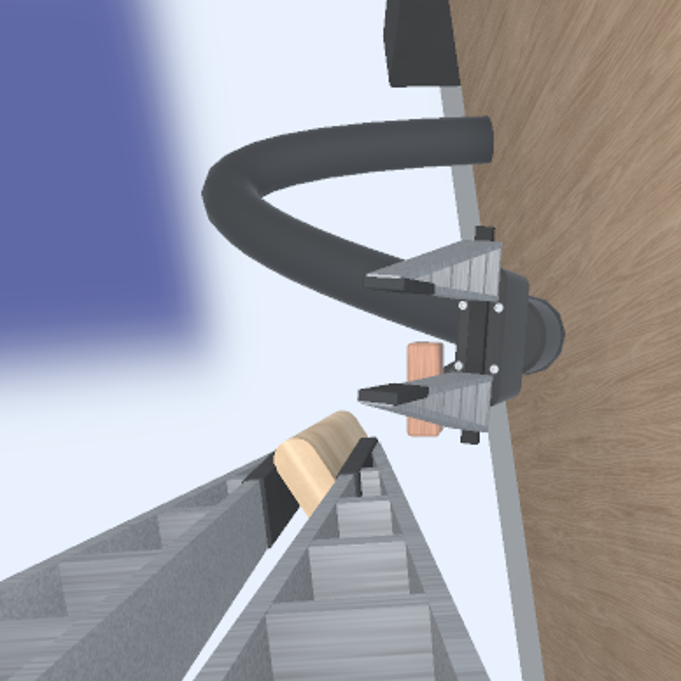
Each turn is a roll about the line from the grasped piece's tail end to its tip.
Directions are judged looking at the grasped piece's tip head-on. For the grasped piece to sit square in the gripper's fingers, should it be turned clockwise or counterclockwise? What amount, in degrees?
Counterclockwise, 28°
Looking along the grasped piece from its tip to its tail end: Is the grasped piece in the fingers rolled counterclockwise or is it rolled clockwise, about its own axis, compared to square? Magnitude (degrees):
Clockwise, 28°
